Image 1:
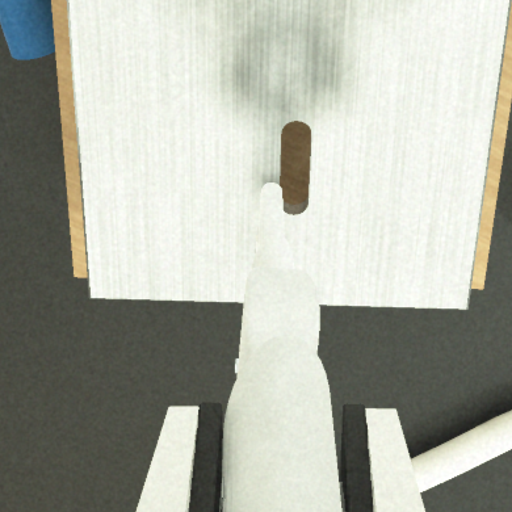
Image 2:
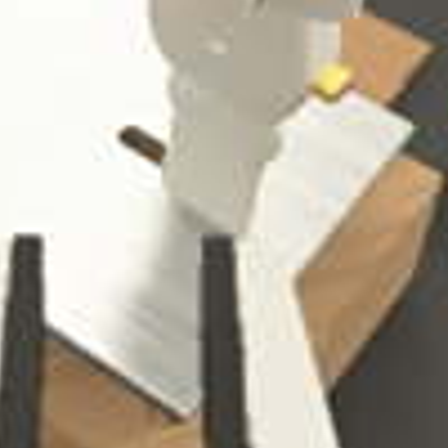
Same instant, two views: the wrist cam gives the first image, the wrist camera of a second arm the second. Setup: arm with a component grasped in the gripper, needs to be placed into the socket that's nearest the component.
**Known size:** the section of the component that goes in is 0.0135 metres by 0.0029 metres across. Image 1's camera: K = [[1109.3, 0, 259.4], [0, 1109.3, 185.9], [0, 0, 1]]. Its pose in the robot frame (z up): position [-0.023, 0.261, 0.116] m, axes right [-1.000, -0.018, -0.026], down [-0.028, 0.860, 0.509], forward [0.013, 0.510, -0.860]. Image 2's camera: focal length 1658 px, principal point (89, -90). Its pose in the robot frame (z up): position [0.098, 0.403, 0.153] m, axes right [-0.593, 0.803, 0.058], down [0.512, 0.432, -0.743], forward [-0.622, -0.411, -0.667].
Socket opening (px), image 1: (295, 169)
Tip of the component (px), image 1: (268, 221)
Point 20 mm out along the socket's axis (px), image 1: (295, 251)
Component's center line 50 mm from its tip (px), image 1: (278, 488)
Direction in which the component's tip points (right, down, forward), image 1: [-0.01, -0.51, 0.86]
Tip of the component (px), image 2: (204, 205)
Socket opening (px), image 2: (165, 157)
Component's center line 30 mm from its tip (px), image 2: (237, 36)
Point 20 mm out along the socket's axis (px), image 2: (179, 51)
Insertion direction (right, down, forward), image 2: [-0.06, 0.74, 0.67]
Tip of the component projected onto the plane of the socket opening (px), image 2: (204, 206)
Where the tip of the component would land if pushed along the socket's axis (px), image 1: (268, 221)
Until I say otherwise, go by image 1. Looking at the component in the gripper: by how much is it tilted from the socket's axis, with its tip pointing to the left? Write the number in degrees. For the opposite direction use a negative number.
2.3
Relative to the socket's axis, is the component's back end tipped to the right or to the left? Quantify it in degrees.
Right, 2.3°
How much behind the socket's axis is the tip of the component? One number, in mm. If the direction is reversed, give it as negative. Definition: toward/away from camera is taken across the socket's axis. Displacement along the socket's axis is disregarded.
8
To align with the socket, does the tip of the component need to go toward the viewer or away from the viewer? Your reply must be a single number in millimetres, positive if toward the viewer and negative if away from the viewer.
8
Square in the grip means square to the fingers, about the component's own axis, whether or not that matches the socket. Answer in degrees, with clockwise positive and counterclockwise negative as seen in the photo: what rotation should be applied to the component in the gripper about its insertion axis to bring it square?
-5.1°
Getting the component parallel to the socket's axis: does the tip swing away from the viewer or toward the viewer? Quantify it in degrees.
0.0°
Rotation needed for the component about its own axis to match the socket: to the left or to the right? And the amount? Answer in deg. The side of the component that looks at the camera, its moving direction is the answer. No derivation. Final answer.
Left, 3.6°
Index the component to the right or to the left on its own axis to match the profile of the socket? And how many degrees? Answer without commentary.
Left, 3.6°
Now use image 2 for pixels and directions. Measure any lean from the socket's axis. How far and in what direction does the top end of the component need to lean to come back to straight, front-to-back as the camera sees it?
2.0° toward the camera
